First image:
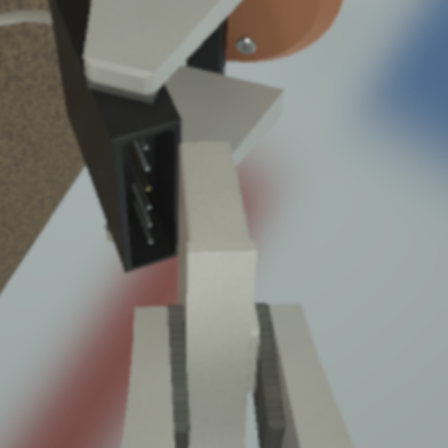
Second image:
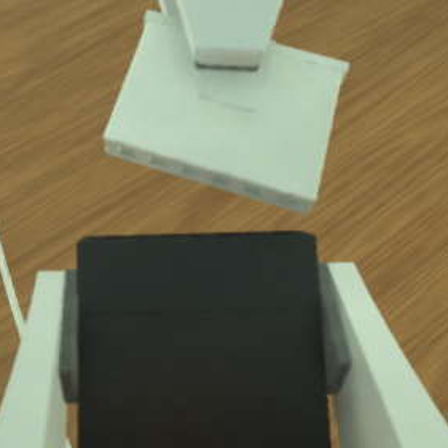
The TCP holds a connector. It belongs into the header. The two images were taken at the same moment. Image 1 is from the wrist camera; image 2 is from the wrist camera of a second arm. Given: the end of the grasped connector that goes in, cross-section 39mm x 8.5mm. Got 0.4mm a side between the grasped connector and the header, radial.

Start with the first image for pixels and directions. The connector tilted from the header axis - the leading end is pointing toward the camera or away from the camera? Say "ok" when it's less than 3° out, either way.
away
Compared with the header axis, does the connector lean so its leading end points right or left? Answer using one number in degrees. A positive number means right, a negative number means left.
12
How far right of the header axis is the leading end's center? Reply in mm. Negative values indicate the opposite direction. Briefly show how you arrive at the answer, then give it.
Leading end at (202, 237), header at (151, 205)
Gap along the axis ≈ 10.5 mm
Pushed straight in, it lands at (181, 189)
Its miss has a component of 33.7 px right
Scale that way ≈ 5.51 px/mm
Offset = 33.7 / 5.51 = 6.1 mm
Answer: 6.1
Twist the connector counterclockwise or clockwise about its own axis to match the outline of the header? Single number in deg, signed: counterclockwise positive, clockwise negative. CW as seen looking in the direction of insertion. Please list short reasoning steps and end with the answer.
Across its leading end, its midline runs from (178, 237) to (227, 236)
Matched to the header, that would run from (178, 239) to (227, 234)
So it's rolled about 5° clockwise
Answer: 5
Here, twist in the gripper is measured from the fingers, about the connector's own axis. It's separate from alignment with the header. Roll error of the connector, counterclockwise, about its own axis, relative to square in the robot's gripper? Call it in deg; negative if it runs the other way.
0
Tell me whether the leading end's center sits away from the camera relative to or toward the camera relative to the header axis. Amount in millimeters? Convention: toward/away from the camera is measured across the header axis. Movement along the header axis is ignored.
0.6 mm toward
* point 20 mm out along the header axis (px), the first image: (191, 300)
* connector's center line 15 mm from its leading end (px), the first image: (210, 297)
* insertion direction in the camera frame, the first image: [-0.34, -0.68, 0.65]
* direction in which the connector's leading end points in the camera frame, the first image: [-0.03, -0.45, 0.89]
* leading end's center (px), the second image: (204, 176)
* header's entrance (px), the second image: (193, 234)
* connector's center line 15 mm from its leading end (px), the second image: (226, 105)
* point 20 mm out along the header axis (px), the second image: (189, 127)
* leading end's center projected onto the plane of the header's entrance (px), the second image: (207, 236)
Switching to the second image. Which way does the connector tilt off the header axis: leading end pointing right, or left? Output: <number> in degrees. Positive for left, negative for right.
18
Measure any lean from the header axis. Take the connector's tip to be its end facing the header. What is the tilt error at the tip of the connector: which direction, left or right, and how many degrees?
Left, 18°
